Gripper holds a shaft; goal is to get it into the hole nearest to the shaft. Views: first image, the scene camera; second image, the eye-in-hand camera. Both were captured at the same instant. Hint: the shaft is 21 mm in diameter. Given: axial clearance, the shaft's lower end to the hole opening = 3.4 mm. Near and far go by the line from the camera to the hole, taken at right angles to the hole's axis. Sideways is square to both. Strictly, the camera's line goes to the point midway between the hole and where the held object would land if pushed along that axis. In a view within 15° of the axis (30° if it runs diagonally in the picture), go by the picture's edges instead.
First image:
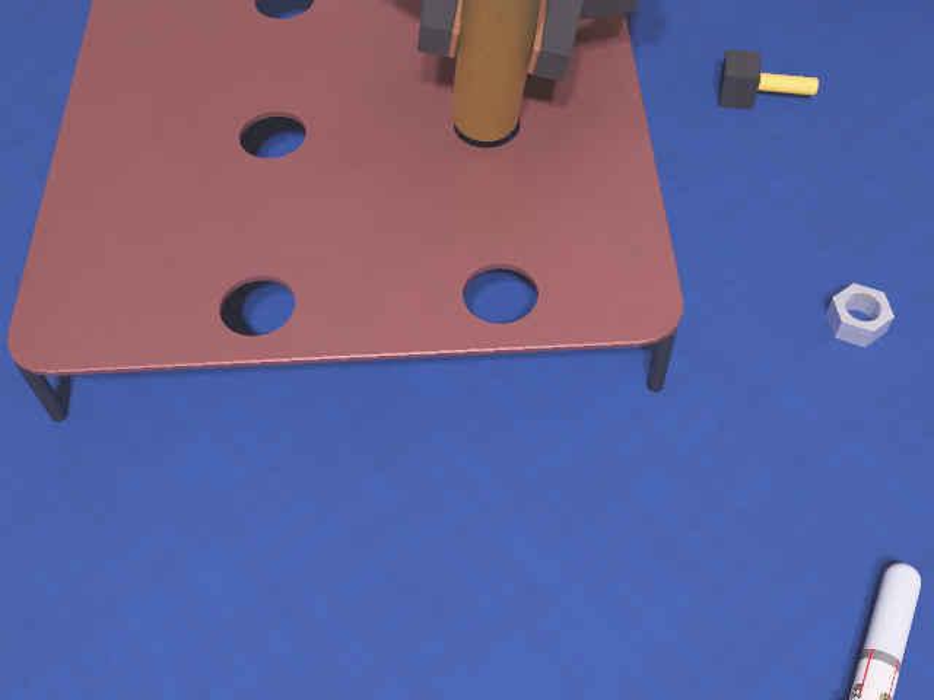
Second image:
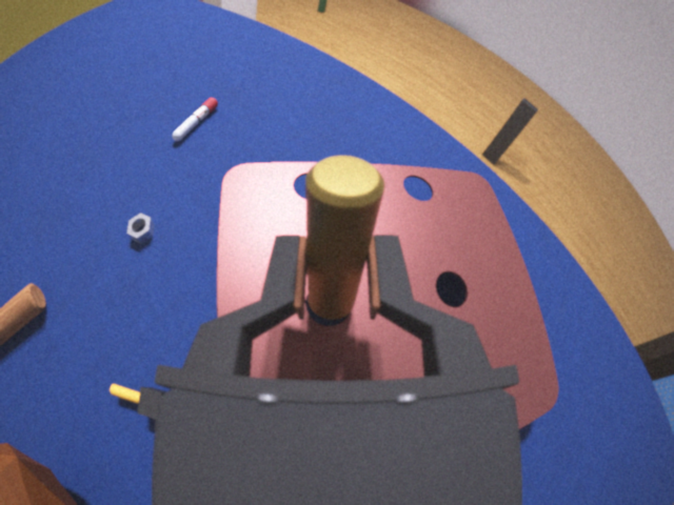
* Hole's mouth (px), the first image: x=487, y=124
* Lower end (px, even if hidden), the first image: x=484, y=117
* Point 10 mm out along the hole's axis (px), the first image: x=486, y=100
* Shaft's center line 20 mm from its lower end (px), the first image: x=490, y=76
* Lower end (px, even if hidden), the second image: x=331, y=299
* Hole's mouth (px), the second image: x=328, y=303
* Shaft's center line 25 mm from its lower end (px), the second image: x=335, y=269
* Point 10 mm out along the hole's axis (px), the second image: x=332, y=297
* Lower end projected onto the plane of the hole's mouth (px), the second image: x=330, y=302
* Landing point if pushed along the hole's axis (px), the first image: x=484, y=125
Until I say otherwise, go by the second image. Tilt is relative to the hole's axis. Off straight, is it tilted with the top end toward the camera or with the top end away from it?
Top away
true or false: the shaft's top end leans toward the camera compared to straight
false
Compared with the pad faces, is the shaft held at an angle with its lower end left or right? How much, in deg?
4° left
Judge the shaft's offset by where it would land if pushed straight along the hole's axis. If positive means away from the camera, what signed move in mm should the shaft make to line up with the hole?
-1.1 mm
